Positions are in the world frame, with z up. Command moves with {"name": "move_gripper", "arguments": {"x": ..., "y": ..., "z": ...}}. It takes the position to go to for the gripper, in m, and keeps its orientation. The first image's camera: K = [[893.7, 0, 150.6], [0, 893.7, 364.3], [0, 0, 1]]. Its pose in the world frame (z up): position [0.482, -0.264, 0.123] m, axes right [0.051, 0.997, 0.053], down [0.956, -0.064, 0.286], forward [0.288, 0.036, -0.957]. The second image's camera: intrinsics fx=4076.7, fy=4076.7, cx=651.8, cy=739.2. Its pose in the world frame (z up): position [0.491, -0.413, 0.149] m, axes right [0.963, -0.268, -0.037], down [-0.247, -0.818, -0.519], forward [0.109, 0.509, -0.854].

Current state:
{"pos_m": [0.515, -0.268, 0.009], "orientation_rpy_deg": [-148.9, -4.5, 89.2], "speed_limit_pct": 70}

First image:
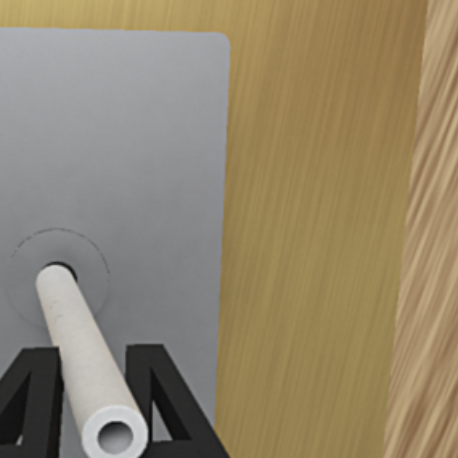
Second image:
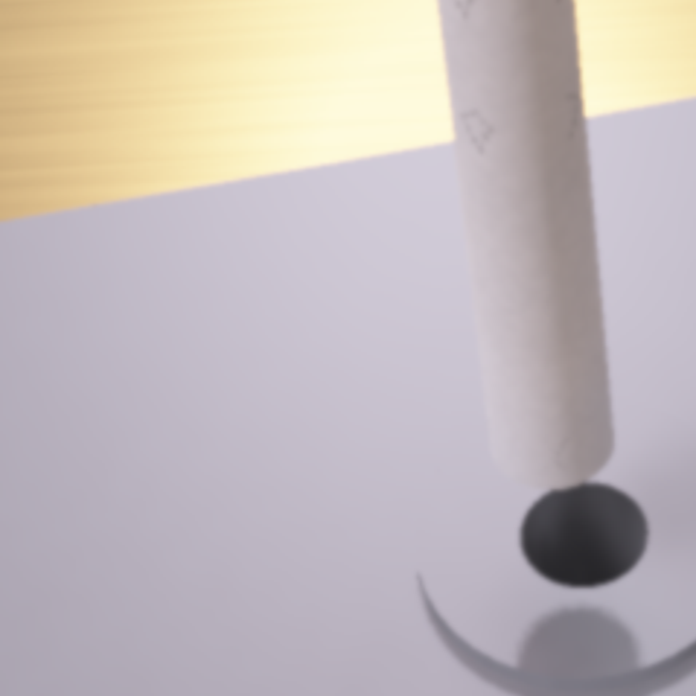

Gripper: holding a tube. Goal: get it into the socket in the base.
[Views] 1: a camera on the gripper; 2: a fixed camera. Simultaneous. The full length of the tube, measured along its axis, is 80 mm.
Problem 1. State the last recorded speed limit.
70%
